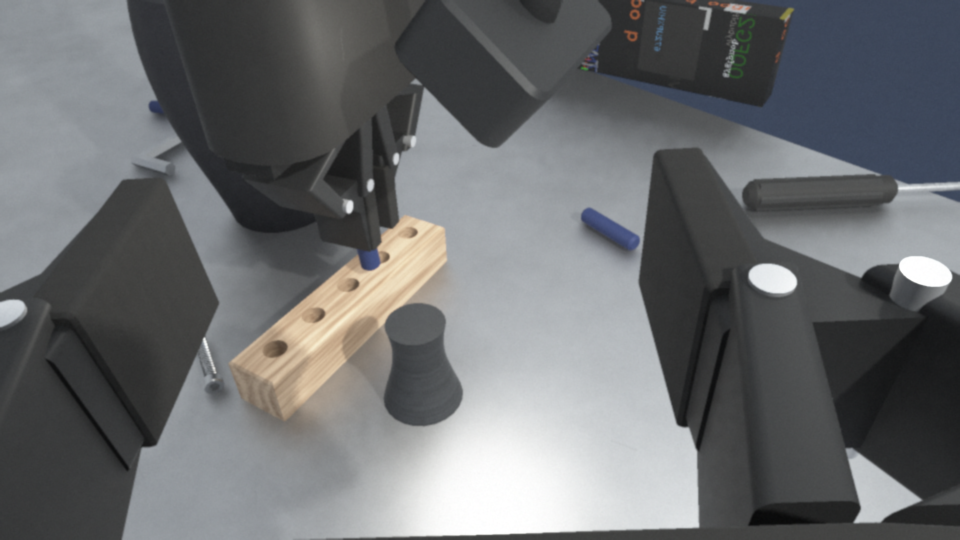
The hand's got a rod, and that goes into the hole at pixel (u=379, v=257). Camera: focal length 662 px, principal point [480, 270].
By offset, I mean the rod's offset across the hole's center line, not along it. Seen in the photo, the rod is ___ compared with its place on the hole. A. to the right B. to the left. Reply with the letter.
B
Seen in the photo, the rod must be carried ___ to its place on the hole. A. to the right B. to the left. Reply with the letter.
A
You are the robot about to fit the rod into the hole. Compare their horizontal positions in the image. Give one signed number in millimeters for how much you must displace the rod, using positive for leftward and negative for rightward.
-4.1 mm
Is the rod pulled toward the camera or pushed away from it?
pulled
